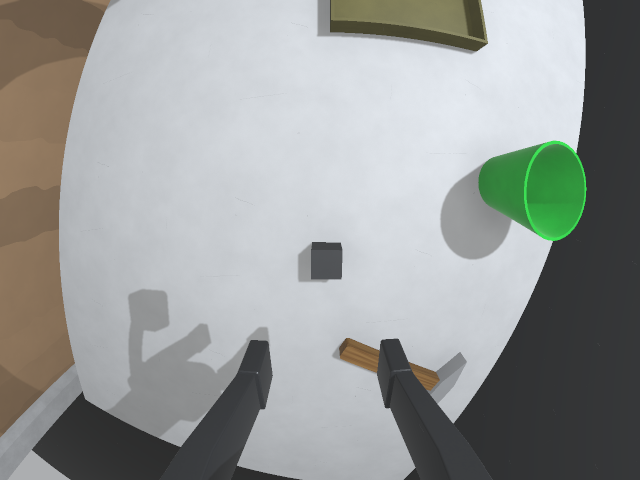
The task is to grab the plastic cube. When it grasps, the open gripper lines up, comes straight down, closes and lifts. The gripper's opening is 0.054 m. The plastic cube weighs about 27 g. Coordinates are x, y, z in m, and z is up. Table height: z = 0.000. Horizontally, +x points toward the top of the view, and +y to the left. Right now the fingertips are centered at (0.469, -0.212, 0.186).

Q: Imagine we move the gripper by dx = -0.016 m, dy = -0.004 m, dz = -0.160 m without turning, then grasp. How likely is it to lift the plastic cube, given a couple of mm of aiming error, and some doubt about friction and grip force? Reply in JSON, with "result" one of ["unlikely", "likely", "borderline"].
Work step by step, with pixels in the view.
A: Open fingertips: (301, 275) and (353, 275)
Their height above the table: 0.026 m
Way in: clear.
The fingers overlap it by 0.005 m from their tips.
Width at the pads: 0.030 m
Once gripped, the pads press on it head-on.
Weight: about 27 g
Center of mass: (326, 260), 0.011 m horizontally from the middle of where it's gripped
The pads can hold that.
Answer: {"result": "likely"}
